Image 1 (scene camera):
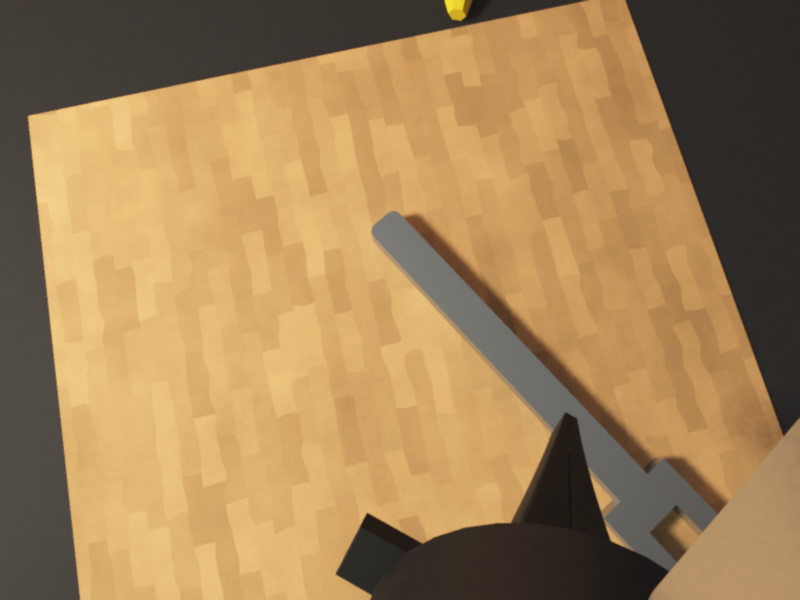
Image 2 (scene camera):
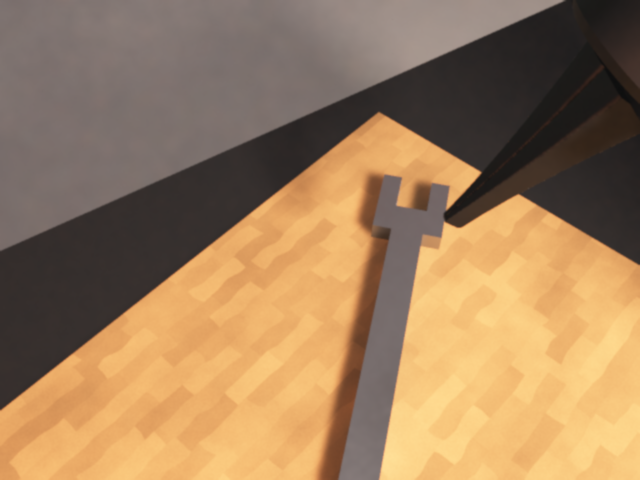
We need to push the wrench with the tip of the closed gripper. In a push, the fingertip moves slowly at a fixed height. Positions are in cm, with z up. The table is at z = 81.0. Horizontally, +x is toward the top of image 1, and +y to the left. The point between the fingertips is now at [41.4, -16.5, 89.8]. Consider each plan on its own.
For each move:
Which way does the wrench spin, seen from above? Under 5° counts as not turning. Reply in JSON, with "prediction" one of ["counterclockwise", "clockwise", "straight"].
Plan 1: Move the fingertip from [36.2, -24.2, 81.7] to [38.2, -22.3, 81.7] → {"prediction": "straight"}
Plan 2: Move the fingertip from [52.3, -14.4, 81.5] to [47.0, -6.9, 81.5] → {"prediction": "counterclockwise"}
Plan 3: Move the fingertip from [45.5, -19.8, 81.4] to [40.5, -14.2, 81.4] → {"prediction": "counterclockwise"}
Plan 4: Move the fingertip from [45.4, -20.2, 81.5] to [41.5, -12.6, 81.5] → {"prediction": "counterclockwise"}
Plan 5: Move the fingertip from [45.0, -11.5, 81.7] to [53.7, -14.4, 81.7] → {"prediction": "clockwise"}
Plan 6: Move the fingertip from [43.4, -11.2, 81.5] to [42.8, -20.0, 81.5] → {"prediction": "straight"}
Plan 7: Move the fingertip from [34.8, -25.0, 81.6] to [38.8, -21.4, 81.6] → {"prediction": "straight"}
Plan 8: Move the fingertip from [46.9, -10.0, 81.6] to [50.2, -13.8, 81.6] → {"prediction": "clockwise"}
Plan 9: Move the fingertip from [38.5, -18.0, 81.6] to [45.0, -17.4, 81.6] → {"prediction": "straight"}
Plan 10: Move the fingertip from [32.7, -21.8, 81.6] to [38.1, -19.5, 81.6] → {"prediction": "straight"}
